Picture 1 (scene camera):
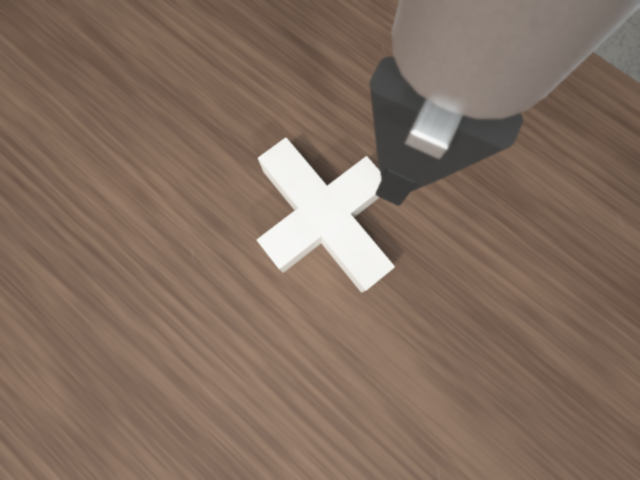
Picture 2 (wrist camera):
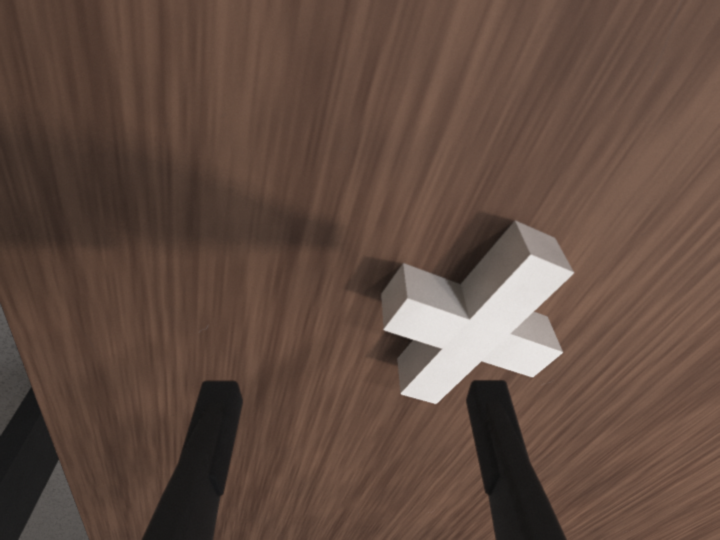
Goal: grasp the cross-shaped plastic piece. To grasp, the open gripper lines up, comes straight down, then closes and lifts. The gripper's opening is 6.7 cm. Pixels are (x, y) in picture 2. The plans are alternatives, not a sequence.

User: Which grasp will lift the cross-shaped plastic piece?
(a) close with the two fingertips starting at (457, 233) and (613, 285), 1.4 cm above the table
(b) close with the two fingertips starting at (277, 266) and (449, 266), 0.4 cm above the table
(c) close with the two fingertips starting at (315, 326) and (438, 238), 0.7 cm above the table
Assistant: (a)

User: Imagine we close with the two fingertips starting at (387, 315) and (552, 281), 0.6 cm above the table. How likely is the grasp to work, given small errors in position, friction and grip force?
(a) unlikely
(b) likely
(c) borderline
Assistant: c

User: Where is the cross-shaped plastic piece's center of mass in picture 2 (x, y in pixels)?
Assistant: (471, 322)

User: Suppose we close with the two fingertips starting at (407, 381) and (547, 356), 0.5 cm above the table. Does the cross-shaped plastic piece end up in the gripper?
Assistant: No

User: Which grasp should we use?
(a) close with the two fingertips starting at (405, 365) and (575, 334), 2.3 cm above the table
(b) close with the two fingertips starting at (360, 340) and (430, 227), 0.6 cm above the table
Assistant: (b)

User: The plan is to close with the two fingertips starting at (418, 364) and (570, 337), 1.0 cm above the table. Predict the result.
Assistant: A finger hits the cross-shaped plastic piece on the way in.

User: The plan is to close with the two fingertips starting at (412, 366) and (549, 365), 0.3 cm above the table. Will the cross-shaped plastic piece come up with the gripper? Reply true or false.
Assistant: false
